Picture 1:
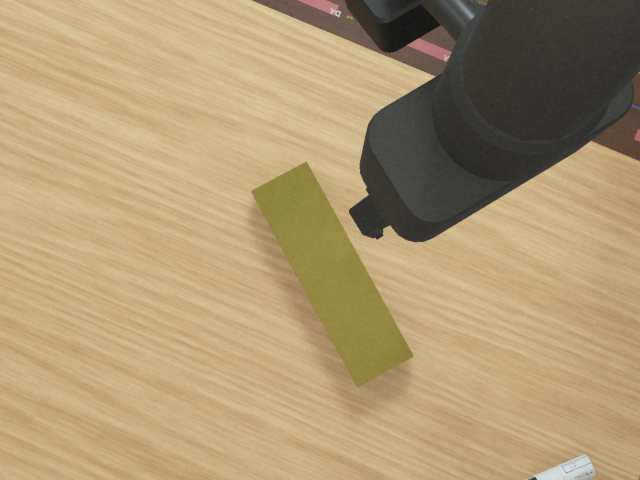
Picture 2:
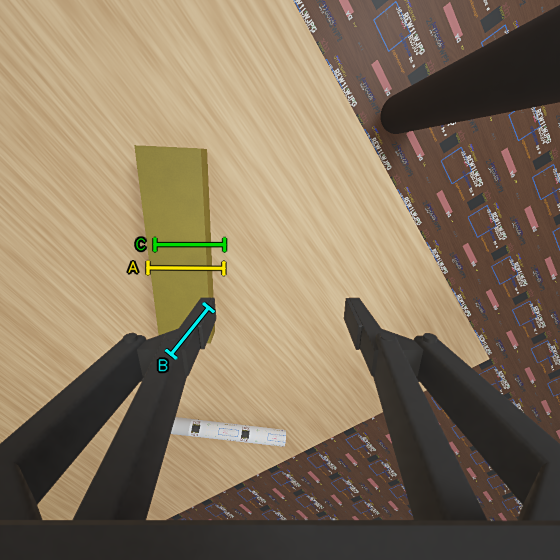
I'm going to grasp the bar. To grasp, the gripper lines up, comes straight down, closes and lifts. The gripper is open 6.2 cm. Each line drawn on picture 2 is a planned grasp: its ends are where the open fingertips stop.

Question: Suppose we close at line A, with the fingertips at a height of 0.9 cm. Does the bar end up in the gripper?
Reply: Yes.
